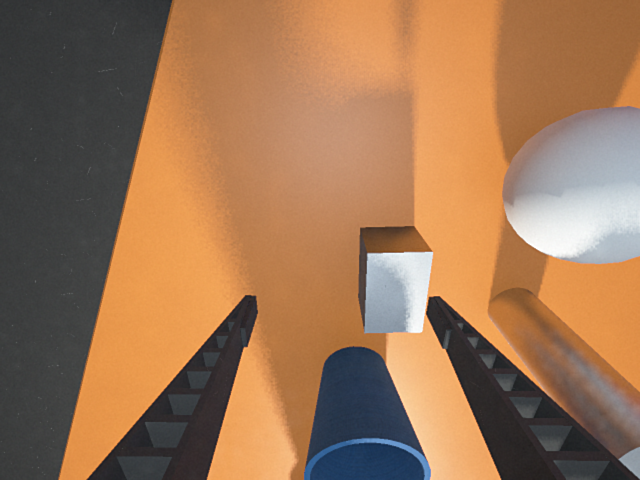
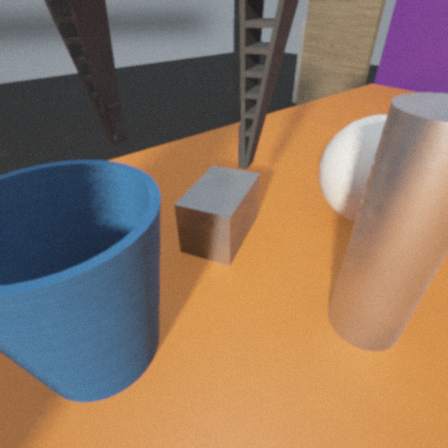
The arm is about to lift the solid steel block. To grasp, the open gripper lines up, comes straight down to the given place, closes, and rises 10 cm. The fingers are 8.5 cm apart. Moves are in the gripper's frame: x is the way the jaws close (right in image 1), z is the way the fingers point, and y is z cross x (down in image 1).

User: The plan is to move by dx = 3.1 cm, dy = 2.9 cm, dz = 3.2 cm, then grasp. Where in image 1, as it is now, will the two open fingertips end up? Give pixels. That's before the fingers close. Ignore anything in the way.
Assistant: (319, 310) and (453, 311)

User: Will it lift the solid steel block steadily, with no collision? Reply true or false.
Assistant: true

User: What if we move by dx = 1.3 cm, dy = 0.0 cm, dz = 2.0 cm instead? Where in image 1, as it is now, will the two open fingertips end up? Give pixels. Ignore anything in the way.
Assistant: (288, 282) and (439, 282)

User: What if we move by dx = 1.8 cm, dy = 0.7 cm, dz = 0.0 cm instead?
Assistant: (294, 315) and (460, 316)
